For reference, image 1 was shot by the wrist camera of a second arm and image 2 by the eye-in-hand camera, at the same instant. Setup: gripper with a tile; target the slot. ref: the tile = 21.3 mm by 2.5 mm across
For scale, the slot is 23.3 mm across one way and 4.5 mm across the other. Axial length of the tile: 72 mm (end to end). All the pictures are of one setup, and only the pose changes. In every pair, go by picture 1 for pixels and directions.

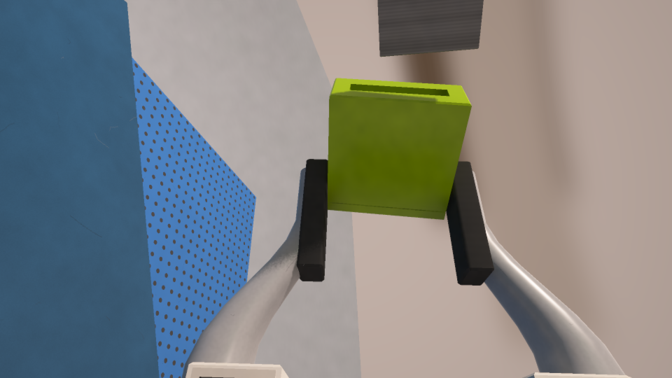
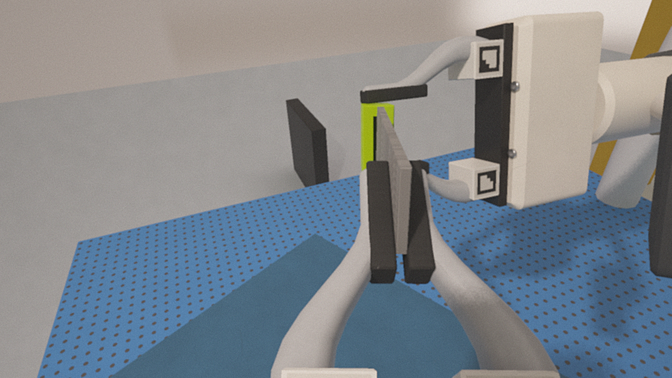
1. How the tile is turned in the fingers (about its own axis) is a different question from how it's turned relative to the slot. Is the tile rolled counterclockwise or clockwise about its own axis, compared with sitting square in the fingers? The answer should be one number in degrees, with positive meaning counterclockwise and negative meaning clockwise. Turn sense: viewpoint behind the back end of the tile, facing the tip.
0
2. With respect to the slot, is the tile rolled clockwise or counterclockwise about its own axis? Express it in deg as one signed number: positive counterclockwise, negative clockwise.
0

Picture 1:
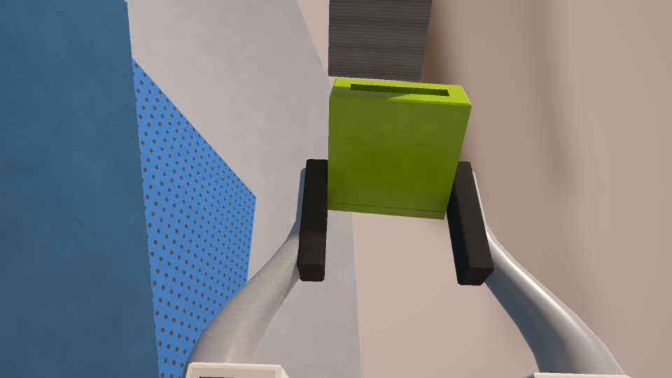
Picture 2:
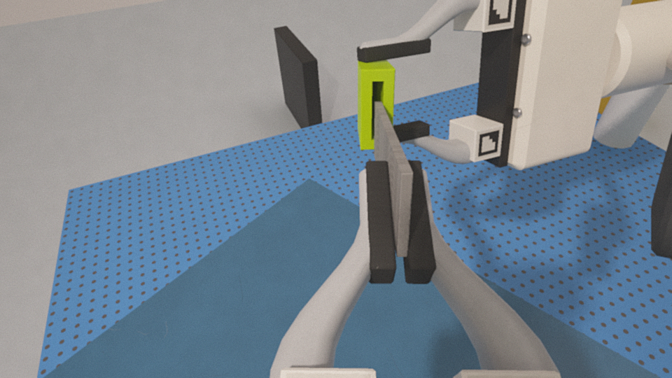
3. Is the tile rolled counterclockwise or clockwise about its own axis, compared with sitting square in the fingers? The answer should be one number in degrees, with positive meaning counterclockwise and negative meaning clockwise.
0
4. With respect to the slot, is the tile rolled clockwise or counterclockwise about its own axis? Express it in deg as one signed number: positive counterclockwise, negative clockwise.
0
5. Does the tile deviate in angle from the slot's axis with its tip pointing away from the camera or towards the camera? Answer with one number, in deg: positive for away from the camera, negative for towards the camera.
0
